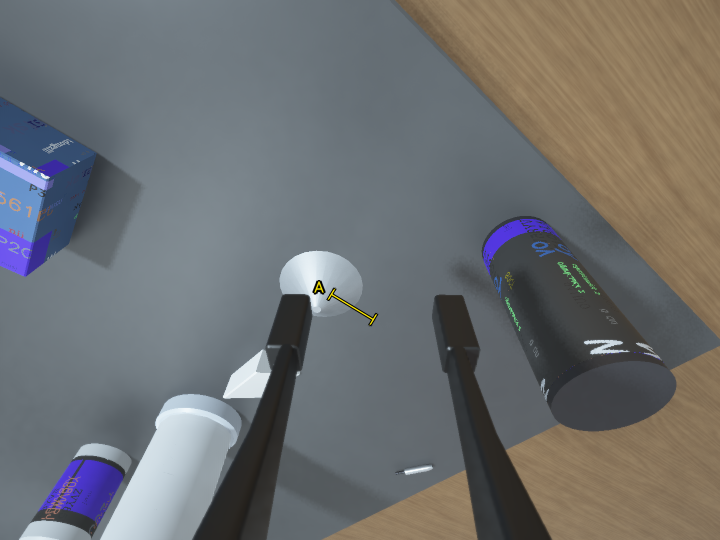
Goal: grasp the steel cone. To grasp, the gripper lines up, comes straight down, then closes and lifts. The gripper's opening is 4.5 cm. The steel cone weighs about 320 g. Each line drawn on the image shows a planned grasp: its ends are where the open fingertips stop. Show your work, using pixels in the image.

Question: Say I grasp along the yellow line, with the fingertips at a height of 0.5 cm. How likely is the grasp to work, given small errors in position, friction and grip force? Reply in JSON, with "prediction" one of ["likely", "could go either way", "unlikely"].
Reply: Open fingertips: [331, 294] and [373, 319]
Way in: a finger hits the steel cone at [318, 312].
Answer: {"prediction": "unlikely"}
